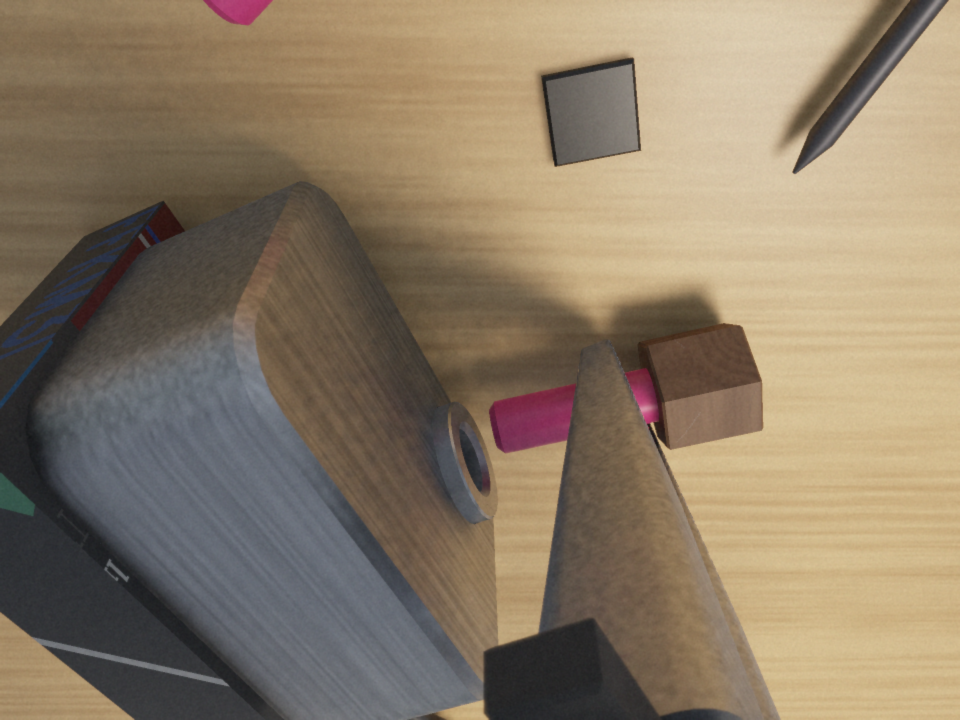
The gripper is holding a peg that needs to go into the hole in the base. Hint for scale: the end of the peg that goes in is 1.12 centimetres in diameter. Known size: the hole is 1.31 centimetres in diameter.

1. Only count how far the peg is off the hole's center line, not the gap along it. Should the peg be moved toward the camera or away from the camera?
toward the camera
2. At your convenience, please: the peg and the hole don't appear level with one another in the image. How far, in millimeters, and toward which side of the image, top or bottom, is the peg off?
Toward the top, 5 mm
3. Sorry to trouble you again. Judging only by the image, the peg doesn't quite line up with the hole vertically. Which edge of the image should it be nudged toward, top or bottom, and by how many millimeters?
Bottom, 5 mm
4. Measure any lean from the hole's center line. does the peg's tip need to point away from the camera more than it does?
yes
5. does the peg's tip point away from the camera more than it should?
no
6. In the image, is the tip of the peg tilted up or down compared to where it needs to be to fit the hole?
up
